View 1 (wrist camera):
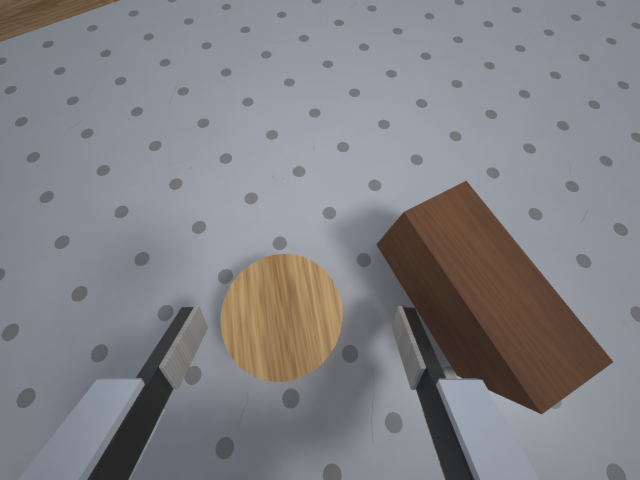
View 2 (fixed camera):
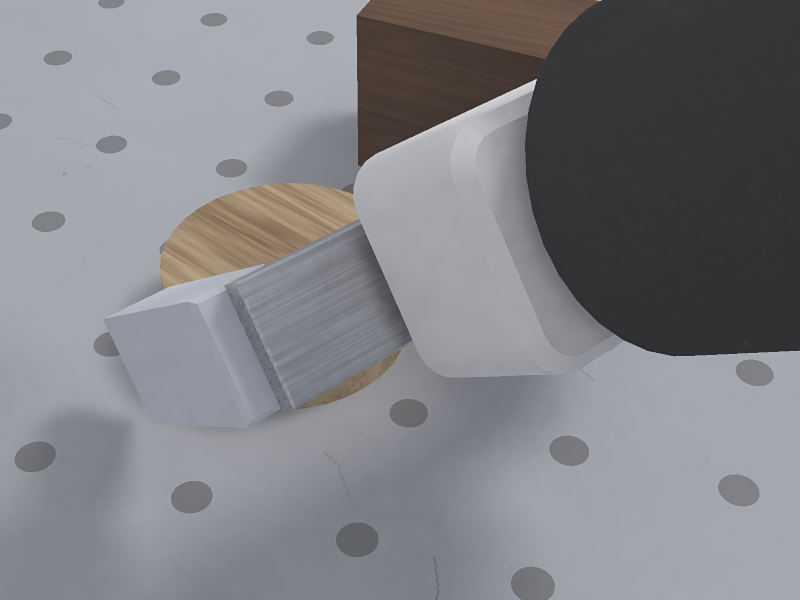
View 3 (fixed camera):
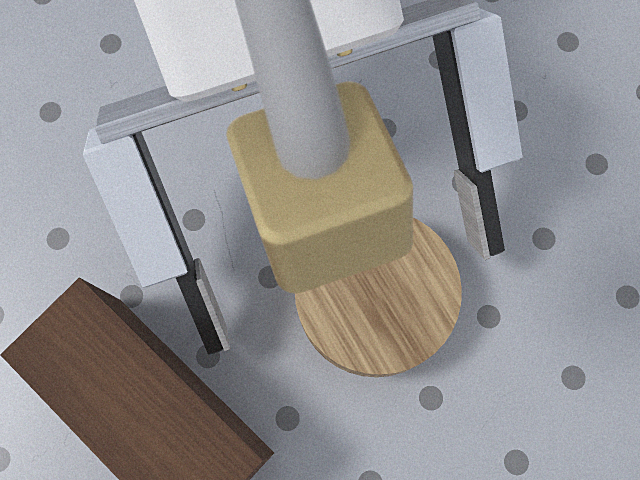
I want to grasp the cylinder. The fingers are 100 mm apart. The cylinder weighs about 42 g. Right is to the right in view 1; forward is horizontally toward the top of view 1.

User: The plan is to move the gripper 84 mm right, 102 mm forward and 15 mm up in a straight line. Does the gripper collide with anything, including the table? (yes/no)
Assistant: yes
